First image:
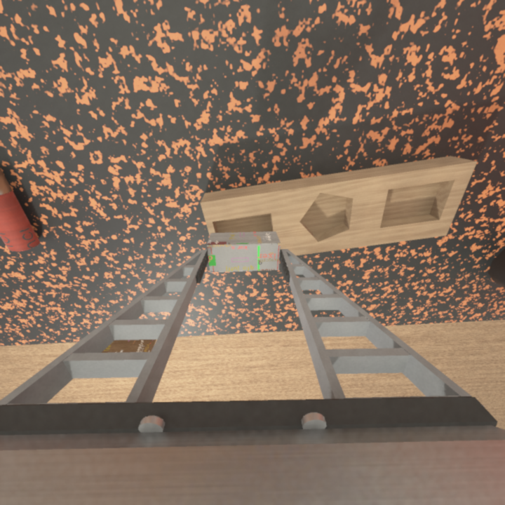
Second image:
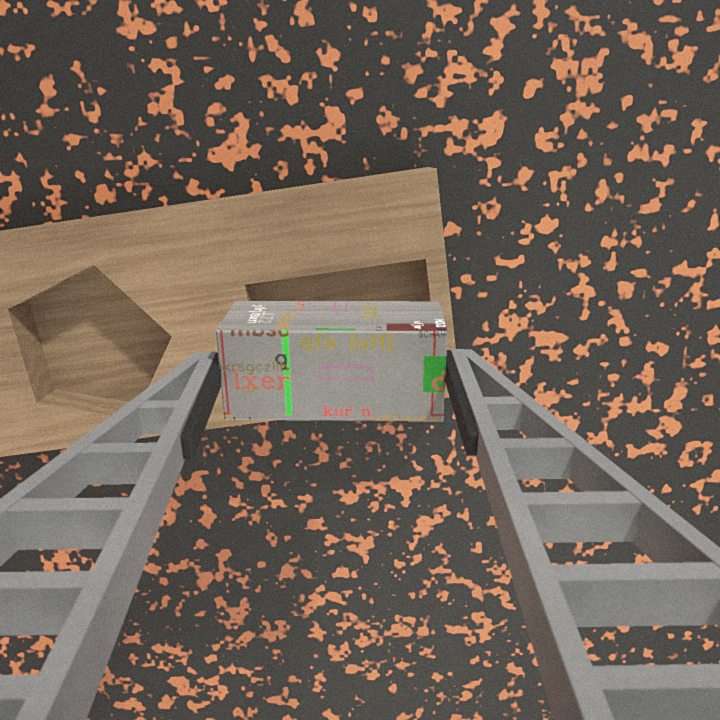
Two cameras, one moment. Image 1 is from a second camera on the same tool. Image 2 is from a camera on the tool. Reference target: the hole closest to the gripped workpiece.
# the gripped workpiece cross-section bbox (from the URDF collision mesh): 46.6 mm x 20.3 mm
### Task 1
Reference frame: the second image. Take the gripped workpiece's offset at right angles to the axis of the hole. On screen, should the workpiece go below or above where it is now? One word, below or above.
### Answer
above
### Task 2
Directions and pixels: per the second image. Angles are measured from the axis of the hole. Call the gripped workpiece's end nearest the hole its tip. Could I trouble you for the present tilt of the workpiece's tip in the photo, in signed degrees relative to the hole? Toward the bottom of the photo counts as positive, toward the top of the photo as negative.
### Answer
-6°
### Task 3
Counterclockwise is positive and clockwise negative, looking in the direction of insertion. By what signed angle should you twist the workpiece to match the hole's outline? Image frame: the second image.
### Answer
+8°
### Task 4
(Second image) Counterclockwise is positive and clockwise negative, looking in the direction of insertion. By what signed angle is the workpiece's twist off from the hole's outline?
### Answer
-8°
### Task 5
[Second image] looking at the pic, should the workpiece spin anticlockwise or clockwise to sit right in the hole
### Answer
anticlockwise
